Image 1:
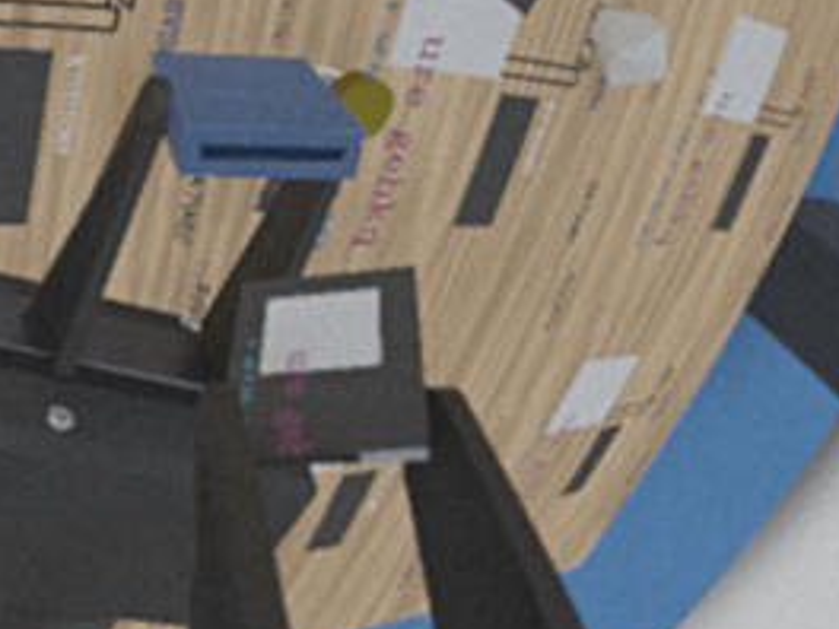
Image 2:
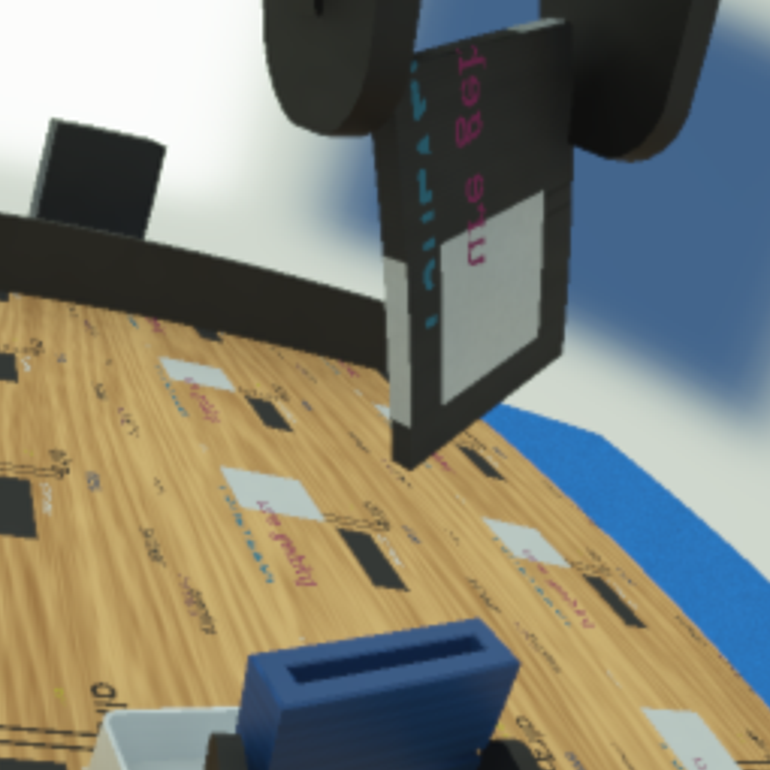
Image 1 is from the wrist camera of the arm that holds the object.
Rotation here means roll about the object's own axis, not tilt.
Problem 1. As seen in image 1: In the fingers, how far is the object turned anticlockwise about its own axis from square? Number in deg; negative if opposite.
20

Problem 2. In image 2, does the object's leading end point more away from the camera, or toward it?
away

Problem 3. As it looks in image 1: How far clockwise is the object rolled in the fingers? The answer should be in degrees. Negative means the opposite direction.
-20
